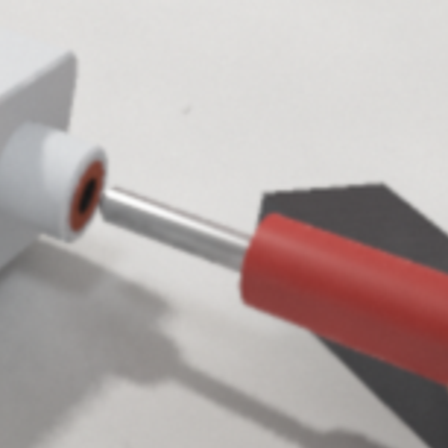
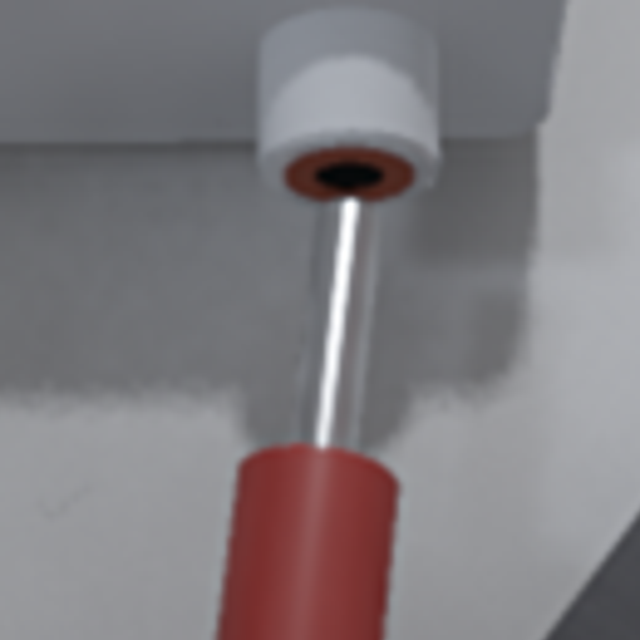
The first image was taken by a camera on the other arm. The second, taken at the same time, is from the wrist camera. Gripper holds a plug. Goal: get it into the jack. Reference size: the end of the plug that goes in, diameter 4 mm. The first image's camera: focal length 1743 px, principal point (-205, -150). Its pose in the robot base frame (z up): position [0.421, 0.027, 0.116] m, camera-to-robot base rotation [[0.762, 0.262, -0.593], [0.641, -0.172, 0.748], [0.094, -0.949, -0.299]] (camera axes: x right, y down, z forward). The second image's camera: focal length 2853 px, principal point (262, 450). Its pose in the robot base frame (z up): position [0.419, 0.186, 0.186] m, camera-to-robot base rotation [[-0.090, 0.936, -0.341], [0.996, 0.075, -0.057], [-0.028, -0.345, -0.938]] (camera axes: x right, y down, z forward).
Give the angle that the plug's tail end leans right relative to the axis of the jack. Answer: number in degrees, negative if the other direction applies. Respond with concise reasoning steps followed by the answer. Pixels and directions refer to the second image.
Leading end at (350, 208)
20 mm back along its center line: (314, 511)
If it were straight, that would be at (353, 522)
The difference has a component of 38.6 px left
At about 17.3 px/mm, that's 38.6 / 17.3 = 2.2 mm
Its tail end leans asin(2.2 / 20) = 6° that way, so its leading end points right
So: -6
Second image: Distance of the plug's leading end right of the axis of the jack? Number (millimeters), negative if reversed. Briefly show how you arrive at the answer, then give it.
Leading end at (350, 208), jack at (349, 175)
Gap along the axis ≈ 2.2 mm
Pushed straight in, it lands at (350, 175)
Its miss has a component of 0.6 px right
Scale that way ≈ 16.47 px/mm
Offset = 0.6 / 16.47 = 0.0 mm
So: 0.0
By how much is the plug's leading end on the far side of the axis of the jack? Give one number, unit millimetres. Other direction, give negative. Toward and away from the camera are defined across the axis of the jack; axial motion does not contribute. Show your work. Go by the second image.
The second image: leading end at (350, 208), jack at (349, 175)
The first image: leading end at (106, 202), jack at (86, 195)
Let g be the gap along the axis, d the offset away from the second image's camera, and s the offset to the right in the second image
s ≈ 0.0 mm
In the second image it looks 2.0 mm out along the axis: 0.9 g + 0.43 d = 2.0
In the first image it looks -0.1 mm across the axis (down is positive): 0.87 d - 0.49 s = -0.1
Solving: g = 2.3 mm, d = -0.1 mm
So: -0.1
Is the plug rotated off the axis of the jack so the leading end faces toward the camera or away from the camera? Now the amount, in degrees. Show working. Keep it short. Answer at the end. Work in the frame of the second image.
If it were straight, the plug would be seen about 65° from end-on
It's seen about 61° from end-on
Its tail end leans 65 - 61 = 4° toward the camera, so its leading end points away from the camera
So: away, 4 deg
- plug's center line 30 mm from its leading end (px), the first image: (378, 303)
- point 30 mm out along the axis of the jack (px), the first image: (363, 303)
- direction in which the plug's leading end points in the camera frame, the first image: [-0.75, -0.19, 0.63]
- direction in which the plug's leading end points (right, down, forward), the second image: [0.12, -0.91, 0.41]
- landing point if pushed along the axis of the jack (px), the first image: (87, 195)
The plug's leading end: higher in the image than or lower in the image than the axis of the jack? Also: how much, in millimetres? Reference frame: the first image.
higher, 0.1 mm
